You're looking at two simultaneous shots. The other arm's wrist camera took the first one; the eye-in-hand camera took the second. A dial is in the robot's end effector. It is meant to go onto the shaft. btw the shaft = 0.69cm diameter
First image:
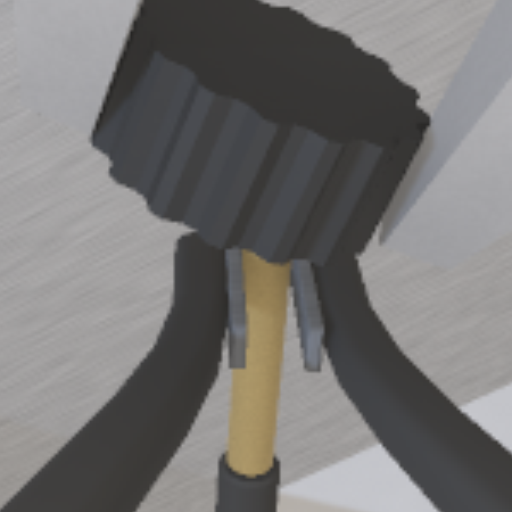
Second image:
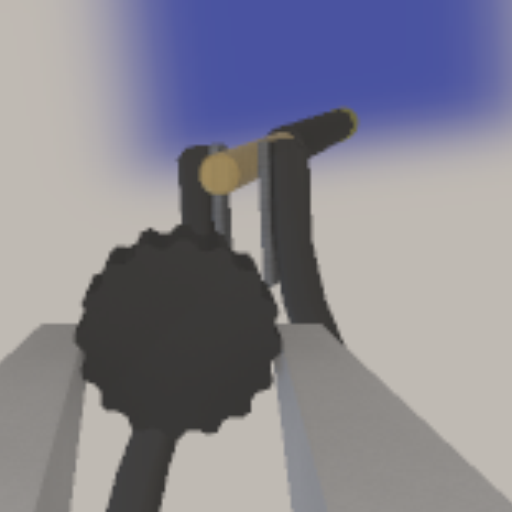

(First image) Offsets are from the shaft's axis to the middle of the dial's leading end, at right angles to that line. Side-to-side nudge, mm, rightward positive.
4.4 mm
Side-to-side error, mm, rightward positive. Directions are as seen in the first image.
-4.4 mm
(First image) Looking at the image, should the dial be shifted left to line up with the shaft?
No
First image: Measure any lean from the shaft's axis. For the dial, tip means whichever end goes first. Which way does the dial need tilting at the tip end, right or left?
Right
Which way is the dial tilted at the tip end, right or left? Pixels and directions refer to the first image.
Left
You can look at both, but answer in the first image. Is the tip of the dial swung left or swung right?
It's swung left.
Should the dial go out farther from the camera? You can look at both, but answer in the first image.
Yes
